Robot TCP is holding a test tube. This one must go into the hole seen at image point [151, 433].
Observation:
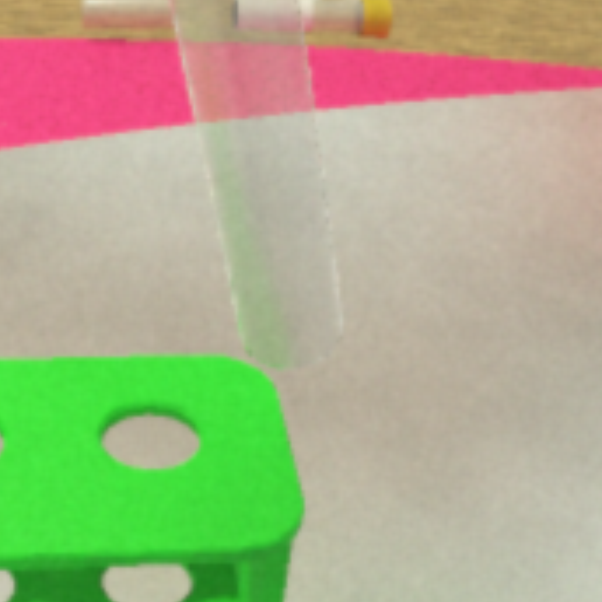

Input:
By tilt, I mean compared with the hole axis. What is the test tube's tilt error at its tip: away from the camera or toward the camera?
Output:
The tip is off by 8° away from the camera.
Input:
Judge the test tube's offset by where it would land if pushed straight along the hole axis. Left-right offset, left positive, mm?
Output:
-16.3 mm
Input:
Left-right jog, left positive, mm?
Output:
16.3 mm
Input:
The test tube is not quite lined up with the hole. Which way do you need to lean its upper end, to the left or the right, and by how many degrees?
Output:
To the right, 12°
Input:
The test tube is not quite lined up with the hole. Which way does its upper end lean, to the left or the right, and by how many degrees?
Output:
To the left, 12°
